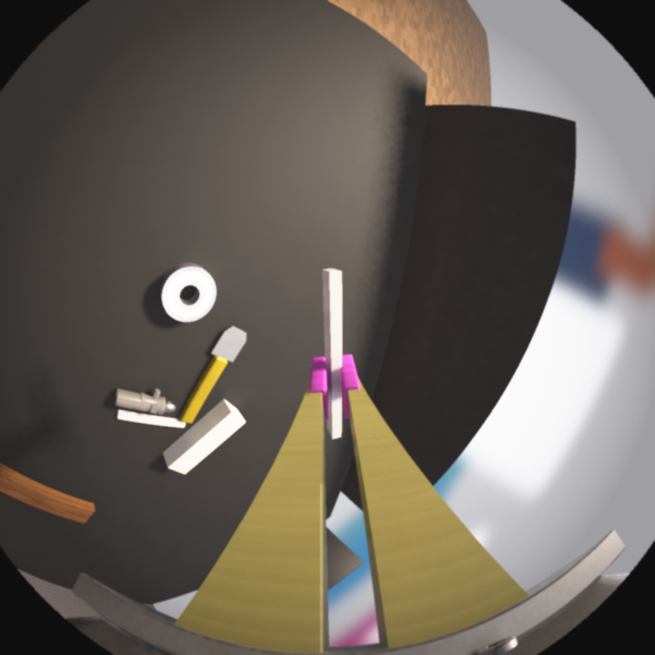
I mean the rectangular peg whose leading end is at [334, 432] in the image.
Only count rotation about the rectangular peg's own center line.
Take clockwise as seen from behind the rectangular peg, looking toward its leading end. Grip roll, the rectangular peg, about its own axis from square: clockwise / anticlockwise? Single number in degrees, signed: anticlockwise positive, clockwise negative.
18
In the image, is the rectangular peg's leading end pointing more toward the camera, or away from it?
Away
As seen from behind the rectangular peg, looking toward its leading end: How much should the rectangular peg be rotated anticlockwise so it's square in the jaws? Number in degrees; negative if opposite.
-18
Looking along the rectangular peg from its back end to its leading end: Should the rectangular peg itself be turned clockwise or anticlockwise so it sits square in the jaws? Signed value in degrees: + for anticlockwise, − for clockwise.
-18
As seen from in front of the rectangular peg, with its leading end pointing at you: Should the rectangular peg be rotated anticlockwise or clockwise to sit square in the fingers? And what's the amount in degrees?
Anticlockwise, 18°
